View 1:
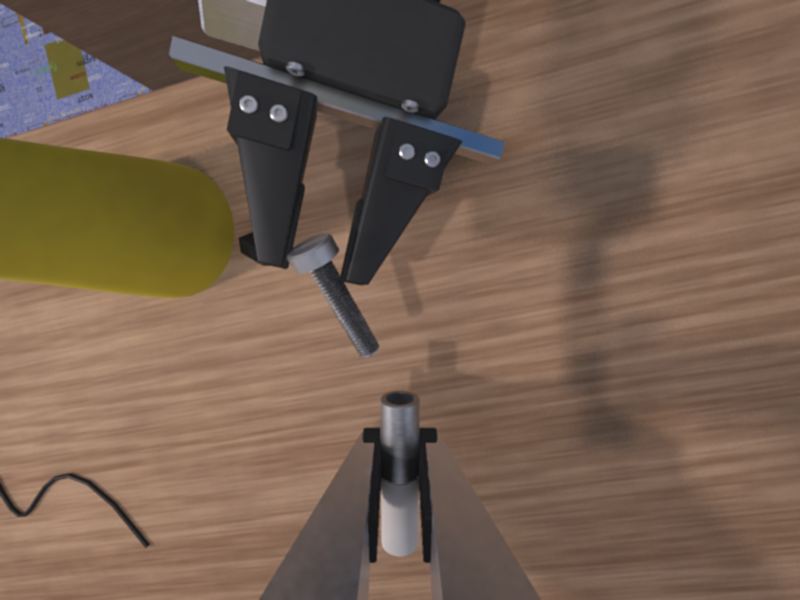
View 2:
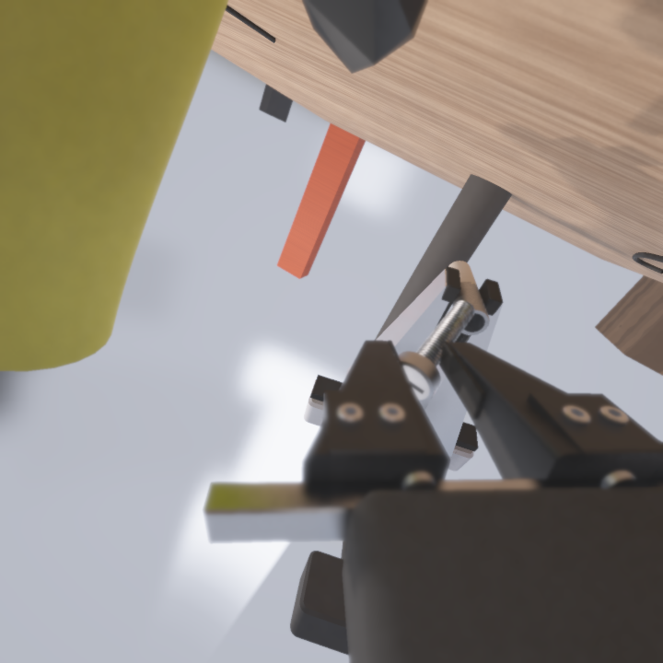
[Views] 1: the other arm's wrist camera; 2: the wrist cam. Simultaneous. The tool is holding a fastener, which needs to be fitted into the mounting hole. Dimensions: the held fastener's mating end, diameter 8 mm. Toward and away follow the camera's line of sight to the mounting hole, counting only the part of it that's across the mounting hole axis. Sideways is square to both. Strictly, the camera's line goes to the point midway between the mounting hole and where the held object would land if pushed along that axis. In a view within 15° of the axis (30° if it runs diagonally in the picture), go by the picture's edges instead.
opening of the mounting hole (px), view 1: (399,398)
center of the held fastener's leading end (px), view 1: (369,350)
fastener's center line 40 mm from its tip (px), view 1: (313,253)
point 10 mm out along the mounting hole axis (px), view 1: (399,369)
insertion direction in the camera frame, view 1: [0.00, 0.98, 0.21]
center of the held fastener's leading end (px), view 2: (464,308)
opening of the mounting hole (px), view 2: (473,322)
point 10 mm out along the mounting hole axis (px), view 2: (476,335)
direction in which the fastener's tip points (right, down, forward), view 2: [0.62, -0.56, 0.56]
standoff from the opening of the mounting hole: 12.9 mm
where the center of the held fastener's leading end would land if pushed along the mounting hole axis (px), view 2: (460,293)
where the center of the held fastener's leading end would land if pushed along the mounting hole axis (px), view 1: (370,384)
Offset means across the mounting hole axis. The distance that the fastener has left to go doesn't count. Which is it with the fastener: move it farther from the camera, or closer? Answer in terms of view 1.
Move it closer to the camera, 11.3 mm.
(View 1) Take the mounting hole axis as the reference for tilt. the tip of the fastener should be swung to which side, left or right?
left
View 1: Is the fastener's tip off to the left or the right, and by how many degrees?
The right, 24°
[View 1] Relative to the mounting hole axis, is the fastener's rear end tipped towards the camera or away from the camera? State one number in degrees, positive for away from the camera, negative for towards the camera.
-16
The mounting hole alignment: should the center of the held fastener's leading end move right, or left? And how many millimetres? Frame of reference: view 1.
right, 10.1 mm
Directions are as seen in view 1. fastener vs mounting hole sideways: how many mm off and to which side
10.1 mm, left
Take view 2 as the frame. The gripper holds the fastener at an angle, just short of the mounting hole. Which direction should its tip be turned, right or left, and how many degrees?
Left, 29 degrees
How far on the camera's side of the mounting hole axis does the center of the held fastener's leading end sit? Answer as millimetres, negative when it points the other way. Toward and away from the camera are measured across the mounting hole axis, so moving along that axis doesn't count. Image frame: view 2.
15.1
